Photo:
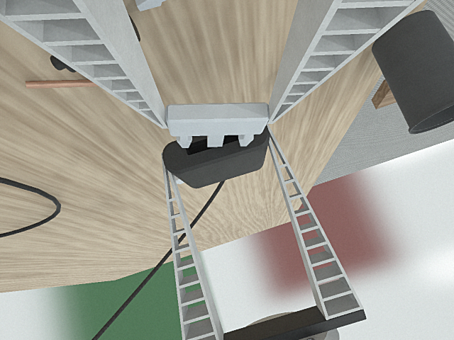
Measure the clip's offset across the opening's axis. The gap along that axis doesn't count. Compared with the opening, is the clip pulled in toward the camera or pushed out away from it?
Pulled in
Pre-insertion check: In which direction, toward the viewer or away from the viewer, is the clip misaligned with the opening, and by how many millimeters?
Toward the viewer, 1.0 mm
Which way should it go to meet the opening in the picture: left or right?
Right
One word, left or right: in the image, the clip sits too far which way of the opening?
left
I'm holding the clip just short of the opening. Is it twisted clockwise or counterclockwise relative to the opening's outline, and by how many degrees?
Clockwise, 14 degrees.
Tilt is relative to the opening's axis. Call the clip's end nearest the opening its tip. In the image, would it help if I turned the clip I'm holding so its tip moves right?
Yes
